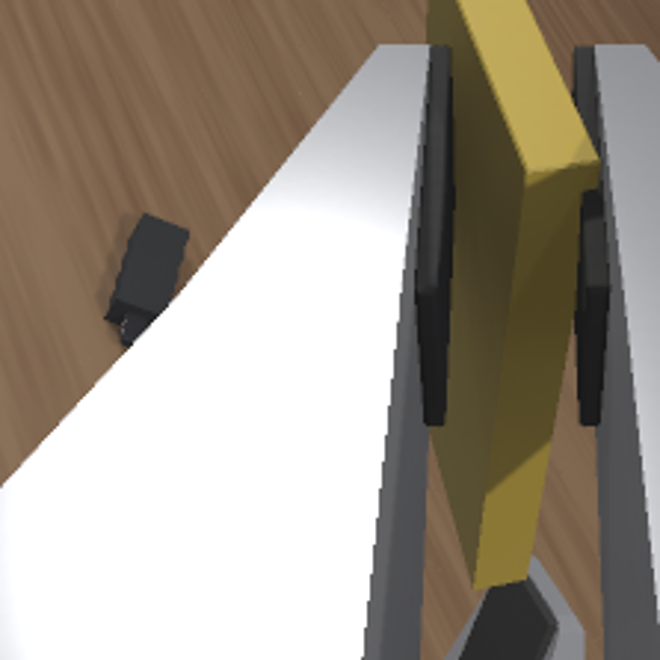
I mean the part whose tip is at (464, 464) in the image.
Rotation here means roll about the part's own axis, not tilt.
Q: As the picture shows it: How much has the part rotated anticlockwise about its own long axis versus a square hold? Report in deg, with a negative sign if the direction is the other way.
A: 15.7
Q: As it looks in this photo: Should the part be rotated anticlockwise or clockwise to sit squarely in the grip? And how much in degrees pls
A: clockwise, 15.7 degrees
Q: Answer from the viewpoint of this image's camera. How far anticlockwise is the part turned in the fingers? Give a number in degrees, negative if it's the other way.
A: 15.7
